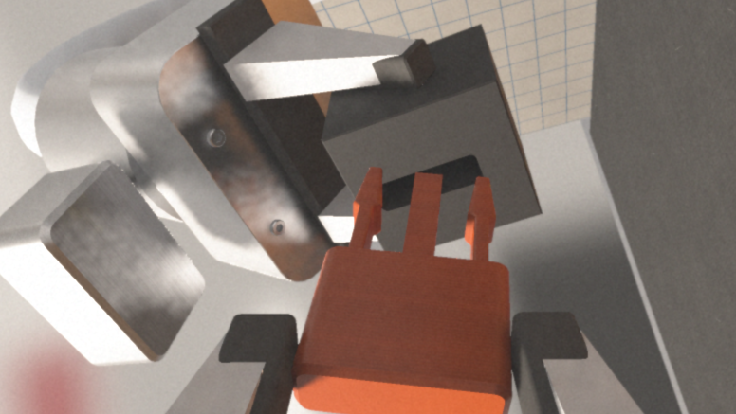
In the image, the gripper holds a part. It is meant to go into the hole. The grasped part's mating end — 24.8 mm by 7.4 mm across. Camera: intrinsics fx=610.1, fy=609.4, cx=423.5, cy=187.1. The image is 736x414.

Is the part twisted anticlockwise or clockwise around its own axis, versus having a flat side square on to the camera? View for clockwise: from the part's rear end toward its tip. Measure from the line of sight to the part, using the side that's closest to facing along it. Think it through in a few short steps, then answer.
Across its tip, its midline runs from x=369, y=182 to x=487, y=193
Square to the camera, that would run from x=369, y=179 to x=487, y=195
So it's rolled about 3° anticlockwise
=> Anticlockwise
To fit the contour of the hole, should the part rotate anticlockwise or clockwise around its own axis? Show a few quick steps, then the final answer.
Across its tip, its midline runs from x=369, y=182 to x=487, y=193
Matched to the hole, that would run from x=374, y=200 to x=485, y=173
So it's rolled about 24° clockwise
=> Anticlockwise
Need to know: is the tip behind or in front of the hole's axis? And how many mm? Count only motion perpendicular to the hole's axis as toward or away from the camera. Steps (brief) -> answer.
Tip at x=428, y=187, hole at x=428, y=183
Gap along the axis ≈ 23.0 mm
Pushed straight in, it lands at x=424, y=125
Its miss has a component of 58.1 px toward the viewer
Scale that way ≈ 3.71 px/mm
Offset = 58.1 / 3.71 = 15.7 mm
=> In front, 15.7 mm
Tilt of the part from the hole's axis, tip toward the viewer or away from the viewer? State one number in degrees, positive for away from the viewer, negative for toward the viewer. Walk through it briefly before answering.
Tip at x=428, y=187
30 mm back along its center line: x=411, y=312
If it were straight, that would be at x=434, y=306
The difference has a component of 5.8 px away from the viewer
At about 4.64 px/mm, that's 5.8 / 4.64 = 1.2 mm
Its rear end leans asin(1.2 / 30) = 2° that way, so its tip points toward the viewer
=> -2
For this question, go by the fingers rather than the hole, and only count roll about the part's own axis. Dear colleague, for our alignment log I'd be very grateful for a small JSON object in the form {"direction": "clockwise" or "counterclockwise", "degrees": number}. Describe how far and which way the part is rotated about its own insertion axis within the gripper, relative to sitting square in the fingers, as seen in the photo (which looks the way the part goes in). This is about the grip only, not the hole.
{"direction": "clockwise", "degrees": 2}
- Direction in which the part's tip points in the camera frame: [0.09, -0.62, 0.78]
